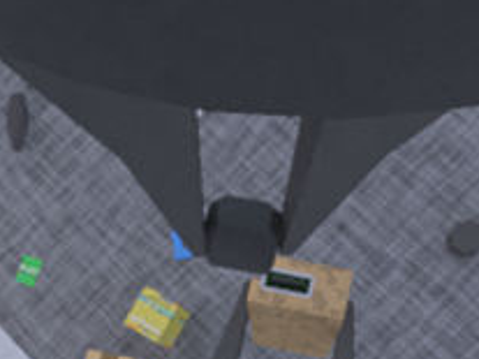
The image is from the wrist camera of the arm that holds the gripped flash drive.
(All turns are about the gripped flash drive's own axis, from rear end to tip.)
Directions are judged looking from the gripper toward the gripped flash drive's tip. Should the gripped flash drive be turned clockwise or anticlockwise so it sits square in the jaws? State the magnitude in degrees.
12° anticlockwise
